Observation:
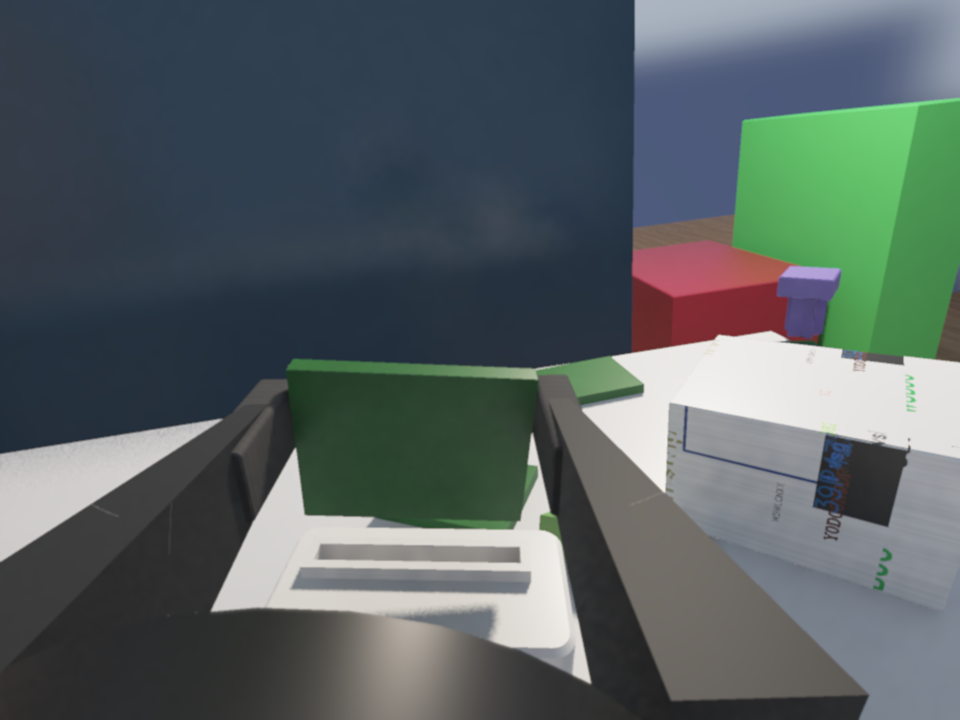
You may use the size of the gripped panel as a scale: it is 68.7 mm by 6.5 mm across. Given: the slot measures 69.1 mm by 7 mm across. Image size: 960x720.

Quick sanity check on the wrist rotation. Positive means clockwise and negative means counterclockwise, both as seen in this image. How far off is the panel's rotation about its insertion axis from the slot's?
-3°
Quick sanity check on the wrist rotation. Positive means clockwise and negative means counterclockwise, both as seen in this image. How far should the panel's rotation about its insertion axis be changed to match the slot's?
3°
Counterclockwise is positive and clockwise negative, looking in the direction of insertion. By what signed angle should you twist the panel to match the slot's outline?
-3°
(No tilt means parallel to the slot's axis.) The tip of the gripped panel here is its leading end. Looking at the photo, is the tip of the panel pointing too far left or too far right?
It's pointing too far left.
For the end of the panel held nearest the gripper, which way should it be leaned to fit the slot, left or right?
left
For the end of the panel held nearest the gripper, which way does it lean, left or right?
right
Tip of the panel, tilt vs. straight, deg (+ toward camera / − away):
-4°
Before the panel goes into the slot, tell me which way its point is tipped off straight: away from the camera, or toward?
Away
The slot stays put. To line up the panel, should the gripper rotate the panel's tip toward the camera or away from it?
Rotate the tip 4° toward the camera.
